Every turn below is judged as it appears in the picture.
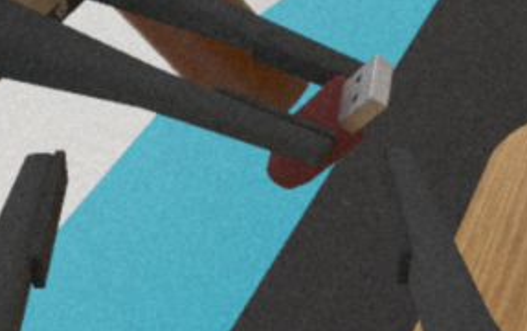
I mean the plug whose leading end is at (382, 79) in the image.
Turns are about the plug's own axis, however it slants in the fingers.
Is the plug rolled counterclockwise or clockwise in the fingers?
Counterclockwise
